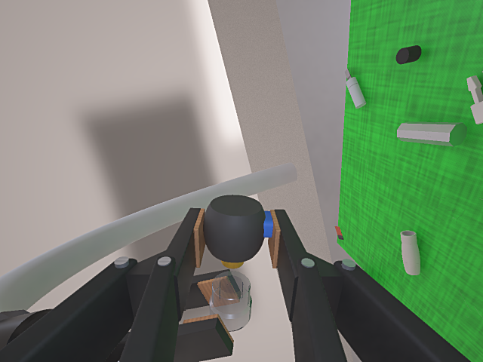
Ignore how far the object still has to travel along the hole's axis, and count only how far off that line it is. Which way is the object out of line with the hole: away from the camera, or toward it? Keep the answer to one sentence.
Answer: It is out of line away from the camera.
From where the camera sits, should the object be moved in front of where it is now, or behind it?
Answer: in front
